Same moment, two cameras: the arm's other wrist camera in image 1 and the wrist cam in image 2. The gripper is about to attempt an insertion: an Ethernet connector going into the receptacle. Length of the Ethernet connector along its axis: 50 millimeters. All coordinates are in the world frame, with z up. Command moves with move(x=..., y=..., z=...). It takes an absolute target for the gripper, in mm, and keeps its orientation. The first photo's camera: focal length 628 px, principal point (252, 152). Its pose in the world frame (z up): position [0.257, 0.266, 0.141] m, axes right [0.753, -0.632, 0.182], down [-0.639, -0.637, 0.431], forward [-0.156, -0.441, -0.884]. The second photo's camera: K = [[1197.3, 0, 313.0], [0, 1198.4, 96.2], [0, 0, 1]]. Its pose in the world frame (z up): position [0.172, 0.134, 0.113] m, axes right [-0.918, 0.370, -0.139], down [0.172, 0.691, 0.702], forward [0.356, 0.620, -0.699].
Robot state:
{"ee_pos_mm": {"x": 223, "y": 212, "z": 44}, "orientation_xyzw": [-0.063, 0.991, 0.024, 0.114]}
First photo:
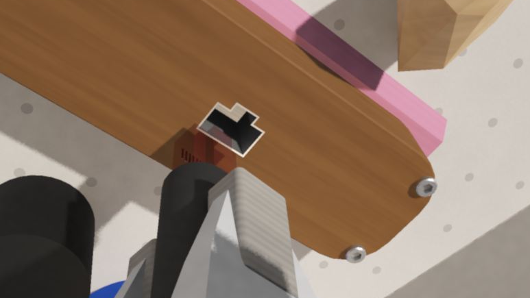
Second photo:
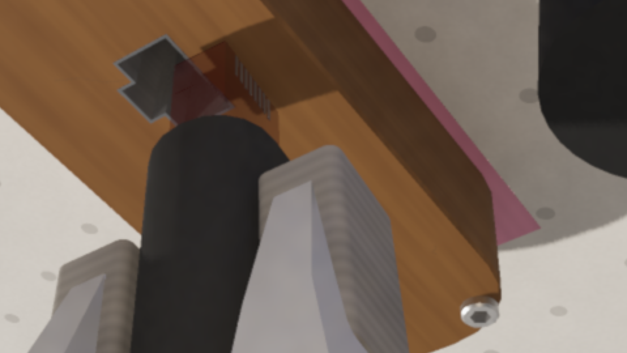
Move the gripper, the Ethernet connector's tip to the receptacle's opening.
move(x=229, y=211, z=43)
